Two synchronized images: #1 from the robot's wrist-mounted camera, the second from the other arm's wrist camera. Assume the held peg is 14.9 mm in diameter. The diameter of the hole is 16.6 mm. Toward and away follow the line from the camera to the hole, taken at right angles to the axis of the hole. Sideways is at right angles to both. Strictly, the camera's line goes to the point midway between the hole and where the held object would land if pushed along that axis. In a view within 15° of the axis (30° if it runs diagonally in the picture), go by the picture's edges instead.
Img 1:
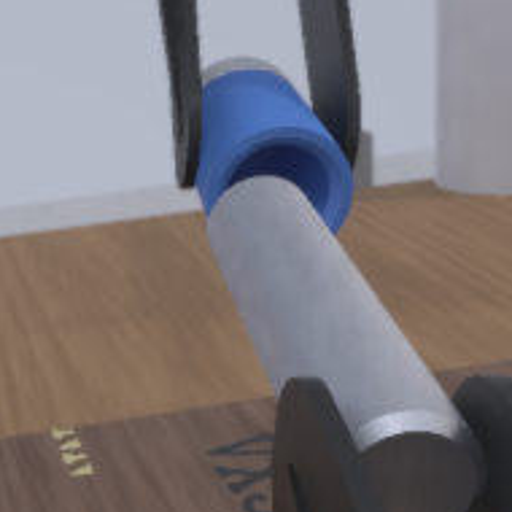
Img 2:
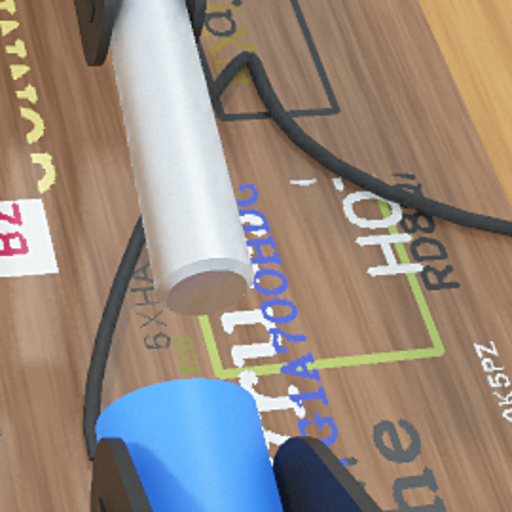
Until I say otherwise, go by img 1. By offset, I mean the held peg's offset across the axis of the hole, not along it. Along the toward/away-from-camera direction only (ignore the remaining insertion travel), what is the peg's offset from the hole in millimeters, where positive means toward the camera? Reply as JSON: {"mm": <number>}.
{"mm": 7.0}
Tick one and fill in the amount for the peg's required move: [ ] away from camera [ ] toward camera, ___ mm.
Away from camera, 7.0 mm
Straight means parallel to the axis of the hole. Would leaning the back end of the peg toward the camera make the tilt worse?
Yes
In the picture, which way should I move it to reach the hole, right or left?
right
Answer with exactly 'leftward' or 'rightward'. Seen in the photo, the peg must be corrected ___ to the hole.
rightward
